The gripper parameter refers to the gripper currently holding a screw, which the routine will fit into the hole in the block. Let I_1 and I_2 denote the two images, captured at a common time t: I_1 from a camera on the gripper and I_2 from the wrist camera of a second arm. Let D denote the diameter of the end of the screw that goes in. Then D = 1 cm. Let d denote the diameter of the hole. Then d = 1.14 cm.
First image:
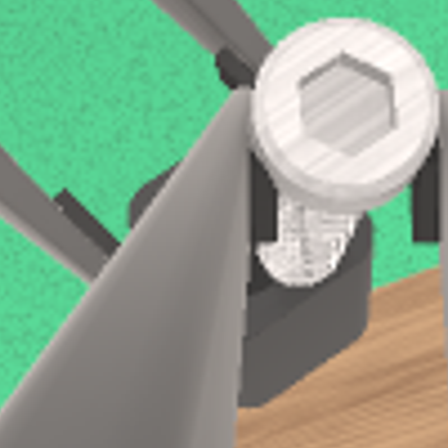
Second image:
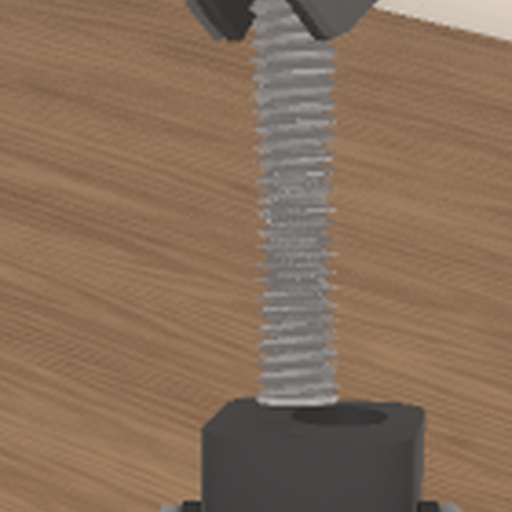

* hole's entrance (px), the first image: (242, 247)
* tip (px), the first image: (298, 244)
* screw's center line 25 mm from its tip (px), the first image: (314, 200)
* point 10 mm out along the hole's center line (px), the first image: (237, 226)
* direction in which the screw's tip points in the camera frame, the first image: [-0.10, 0.24, 0.97]
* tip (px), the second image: (298, 402)
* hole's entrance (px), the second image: (339, 415)
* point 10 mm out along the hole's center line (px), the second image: (341, 328)
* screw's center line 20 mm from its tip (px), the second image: (296, 228)
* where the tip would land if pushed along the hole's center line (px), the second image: (297, 407)
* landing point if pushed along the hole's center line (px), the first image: (298, 246)
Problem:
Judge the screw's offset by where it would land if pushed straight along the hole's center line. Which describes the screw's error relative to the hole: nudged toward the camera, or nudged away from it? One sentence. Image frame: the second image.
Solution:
It's nudged away from the camera.
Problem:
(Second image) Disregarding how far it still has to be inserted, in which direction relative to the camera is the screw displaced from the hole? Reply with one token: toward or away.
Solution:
away
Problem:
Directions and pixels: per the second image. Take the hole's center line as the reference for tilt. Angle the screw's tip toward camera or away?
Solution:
away
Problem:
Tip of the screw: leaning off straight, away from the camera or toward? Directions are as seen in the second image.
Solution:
Toward
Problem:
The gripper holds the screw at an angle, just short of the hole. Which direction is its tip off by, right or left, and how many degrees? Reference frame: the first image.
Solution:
Left, 5 degrees
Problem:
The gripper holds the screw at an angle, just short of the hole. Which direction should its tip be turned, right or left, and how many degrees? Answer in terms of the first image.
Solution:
Right, 5 degrees
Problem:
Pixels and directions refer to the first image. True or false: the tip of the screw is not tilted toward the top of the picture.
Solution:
False
